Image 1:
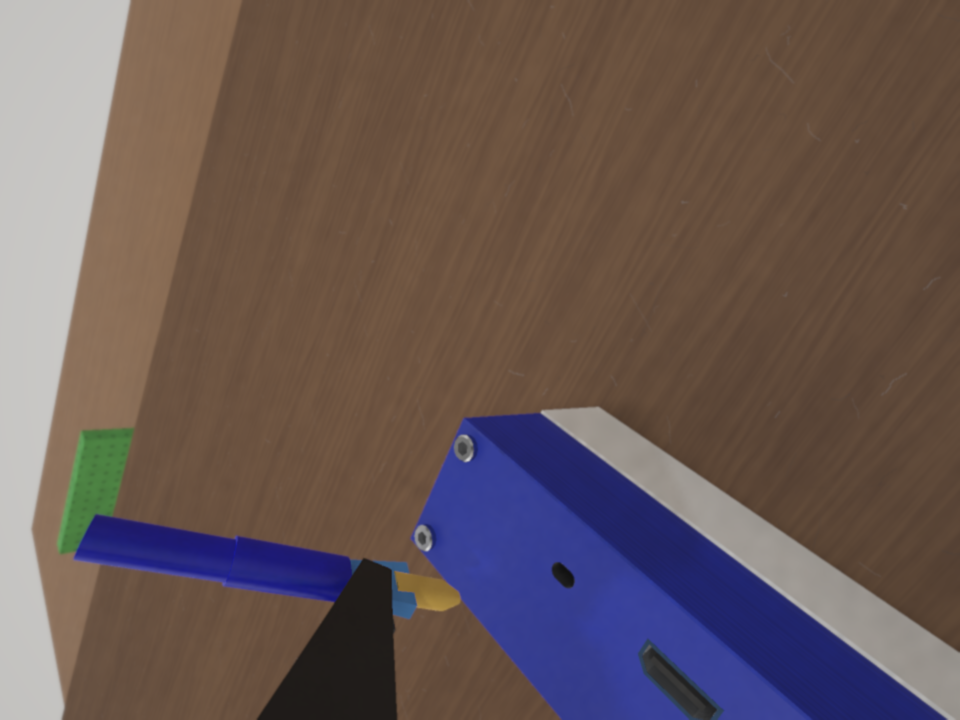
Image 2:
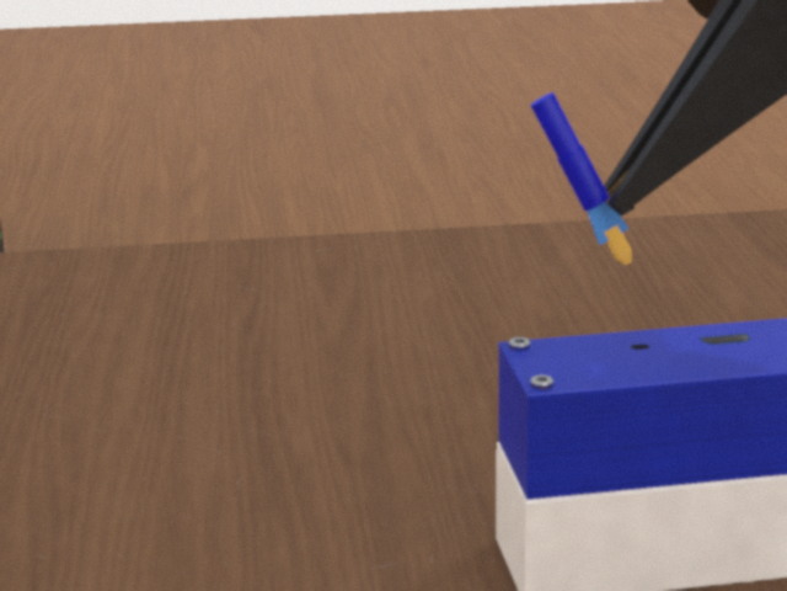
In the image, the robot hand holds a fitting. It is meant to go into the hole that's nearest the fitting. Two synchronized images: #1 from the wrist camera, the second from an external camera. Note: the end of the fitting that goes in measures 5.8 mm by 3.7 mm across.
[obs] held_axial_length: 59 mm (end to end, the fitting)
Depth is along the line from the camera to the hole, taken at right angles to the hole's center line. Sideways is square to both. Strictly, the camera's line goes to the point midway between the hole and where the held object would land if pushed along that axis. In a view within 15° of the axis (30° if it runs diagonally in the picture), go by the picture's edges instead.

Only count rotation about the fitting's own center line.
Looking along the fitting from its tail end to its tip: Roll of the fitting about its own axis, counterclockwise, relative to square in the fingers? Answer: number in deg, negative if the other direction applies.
1
